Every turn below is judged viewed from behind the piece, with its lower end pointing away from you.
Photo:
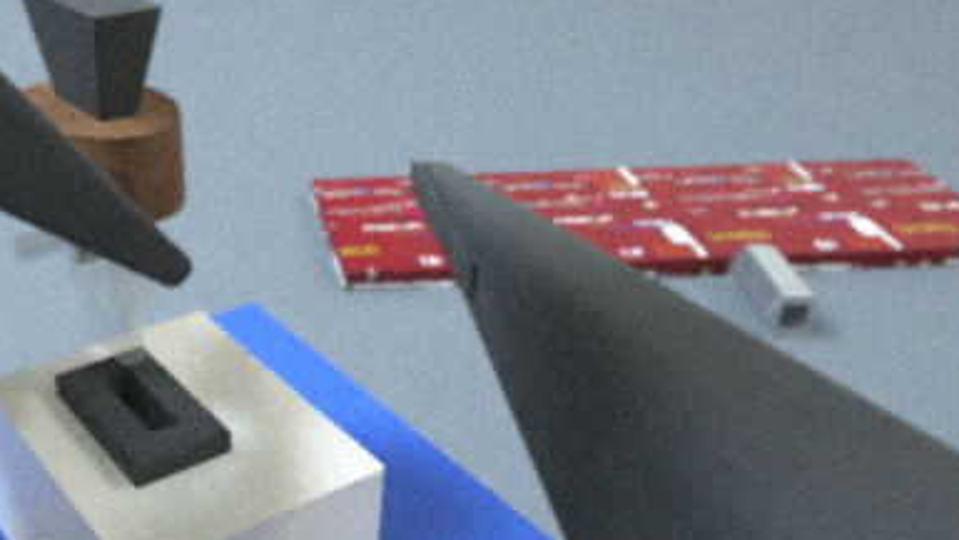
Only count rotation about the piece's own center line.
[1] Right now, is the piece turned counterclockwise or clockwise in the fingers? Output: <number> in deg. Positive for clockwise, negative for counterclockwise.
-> 0
